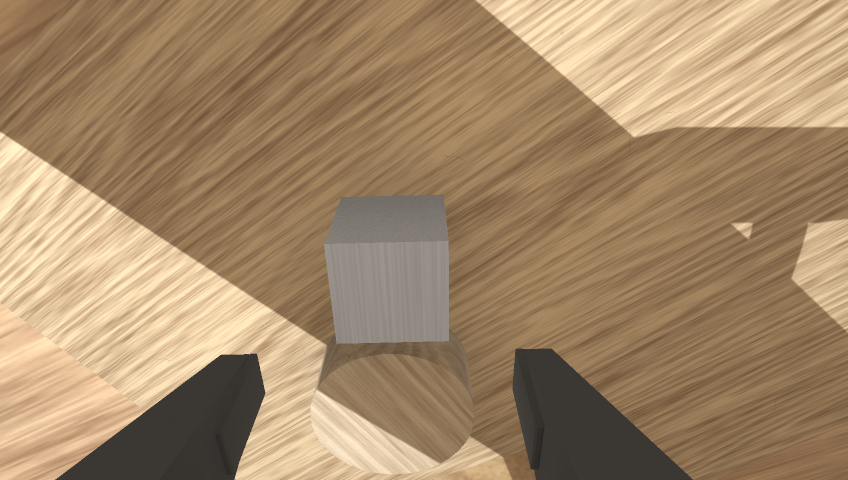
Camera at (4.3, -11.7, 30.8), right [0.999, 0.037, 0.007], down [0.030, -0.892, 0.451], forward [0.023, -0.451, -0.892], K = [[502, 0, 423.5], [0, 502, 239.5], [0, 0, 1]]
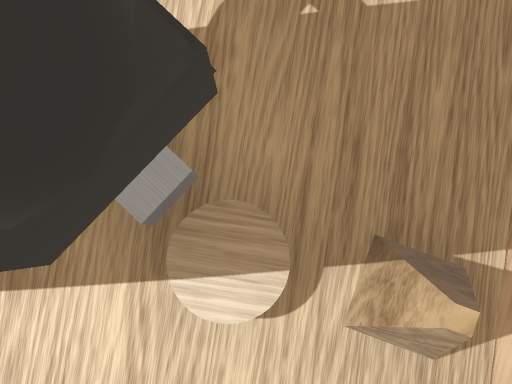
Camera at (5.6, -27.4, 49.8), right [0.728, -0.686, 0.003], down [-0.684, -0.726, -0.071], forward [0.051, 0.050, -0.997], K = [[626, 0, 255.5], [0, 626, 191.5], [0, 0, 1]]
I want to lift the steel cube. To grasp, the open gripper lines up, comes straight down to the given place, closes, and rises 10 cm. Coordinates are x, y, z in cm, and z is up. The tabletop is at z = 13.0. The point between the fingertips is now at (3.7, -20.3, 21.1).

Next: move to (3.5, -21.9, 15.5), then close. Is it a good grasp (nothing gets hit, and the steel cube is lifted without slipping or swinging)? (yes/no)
yes

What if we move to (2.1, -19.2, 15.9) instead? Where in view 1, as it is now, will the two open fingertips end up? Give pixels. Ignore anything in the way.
(252, 235) and (442, 232)

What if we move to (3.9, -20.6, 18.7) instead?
(291, 324) and (503, 320)

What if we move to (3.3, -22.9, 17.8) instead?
(285, 362) and (475, 359)

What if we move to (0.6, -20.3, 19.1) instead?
(172, 322) and (393, 317)

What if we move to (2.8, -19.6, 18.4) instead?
(252, 288) and (468, 284)

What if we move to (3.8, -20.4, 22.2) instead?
(250, 407) and (522, 402)

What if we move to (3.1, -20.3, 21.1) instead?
(234, 372) and (486, 367)

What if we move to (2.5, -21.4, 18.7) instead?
(247, 345) and (456, 341)
